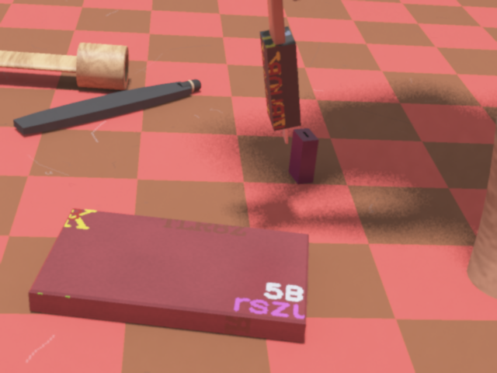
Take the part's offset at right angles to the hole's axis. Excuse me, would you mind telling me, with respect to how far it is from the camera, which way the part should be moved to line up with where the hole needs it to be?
Farther from the camera

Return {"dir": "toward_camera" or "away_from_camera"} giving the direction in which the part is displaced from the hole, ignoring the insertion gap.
{"dir": "toward_camera"}

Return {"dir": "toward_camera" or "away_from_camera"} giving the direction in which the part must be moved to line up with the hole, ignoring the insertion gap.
{"dir": "away_from_camera"}

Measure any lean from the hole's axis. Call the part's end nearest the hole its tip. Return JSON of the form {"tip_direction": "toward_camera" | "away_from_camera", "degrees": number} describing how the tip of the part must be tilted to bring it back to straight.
{"tip_direction": "toward_camera", "degrees": 13}

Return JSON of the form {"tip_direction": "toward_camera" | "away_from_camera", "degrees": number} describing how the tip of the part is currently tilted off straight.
{"tip_direction": "away_from_camera", "degrees": 13}

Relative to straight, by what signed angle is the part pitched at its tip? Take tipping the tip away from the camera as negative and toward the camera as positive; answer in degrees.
-13°

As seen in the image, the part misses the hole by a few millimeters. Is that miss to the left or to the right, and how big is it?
To the left, 5.9 mm

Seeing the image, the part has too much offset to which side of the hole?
The left

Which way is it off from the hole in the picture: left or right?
Left

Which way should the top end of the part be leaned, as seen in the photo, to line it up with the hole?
Right

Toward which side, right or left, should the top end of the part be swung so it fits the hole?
right
